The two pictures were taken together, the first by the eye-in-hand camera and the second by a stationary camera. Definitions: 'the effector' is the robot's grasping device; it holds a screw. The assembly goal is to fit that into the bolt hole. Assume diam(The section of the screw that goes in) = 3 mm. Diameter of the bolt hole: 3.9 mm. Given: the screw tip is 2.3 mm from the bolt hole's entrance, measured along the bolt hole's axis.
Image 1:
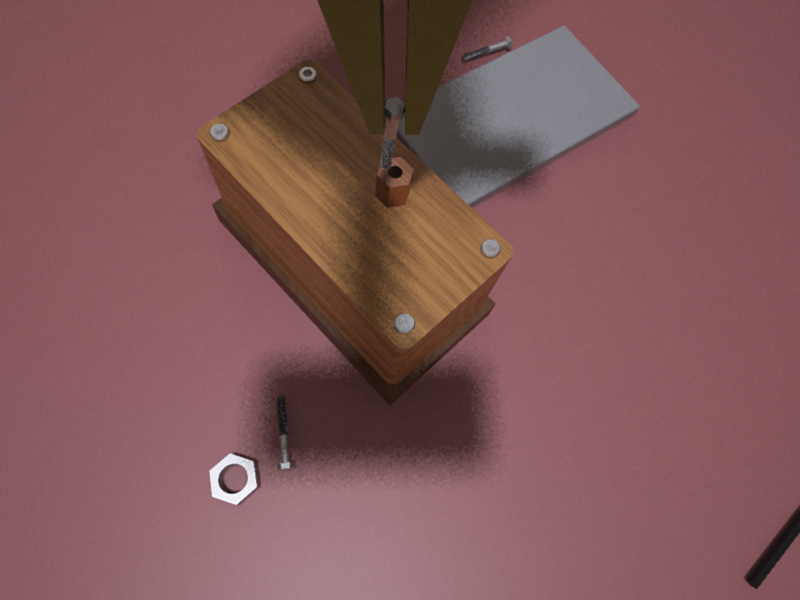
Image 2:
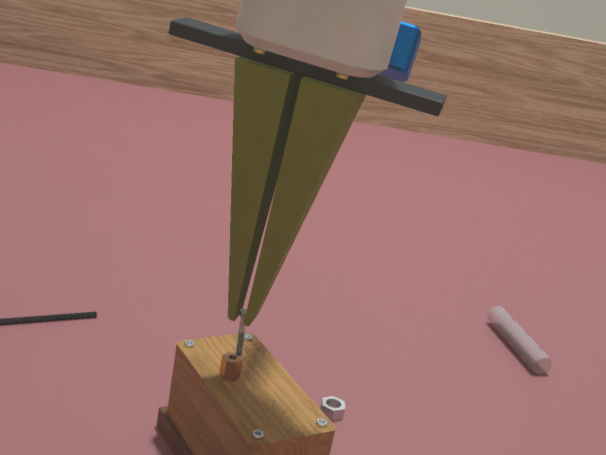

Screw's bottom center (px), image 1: (385, 165)
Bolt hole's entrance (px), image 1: (395, 172)
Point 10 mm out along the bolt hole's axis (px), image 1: (398, 148)
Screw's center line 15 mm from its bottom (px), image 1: (391, 127)
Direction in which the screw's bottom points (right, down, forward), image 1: [-0.11, 0.35, 0.93]
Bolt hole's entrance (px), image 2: (232, 357)
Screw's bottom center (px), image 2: (238, 354)
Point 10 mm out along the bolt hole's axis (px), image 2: (235, 338)
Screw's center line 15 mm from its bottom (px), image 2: (242, 326)
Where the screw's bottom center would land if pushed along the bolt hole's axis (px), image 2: (237, 359)
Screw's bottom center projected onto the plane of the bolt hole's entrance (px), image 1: (384, 170)

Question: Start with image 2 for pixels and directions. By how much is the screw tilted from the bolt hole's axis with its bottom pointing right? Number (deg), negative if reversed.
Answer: 2

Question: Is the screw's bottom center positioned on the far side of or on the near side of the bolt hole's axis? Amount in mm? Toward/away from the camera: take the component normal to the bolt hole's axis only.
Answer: 1.0 mm to the near side

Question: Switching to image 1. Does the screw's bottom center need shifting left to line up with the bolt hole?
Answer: No

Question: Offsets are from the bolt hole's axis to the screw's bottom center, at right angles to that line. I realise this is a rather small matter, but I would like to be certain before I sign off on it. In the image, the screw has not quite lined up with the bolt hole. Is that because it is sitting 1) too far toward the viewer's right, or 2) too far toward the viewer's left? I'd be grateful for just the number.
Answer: 2

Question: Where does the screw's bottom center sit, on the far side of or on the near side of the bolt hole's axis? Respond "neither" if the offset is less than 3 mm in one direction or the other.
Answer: neither
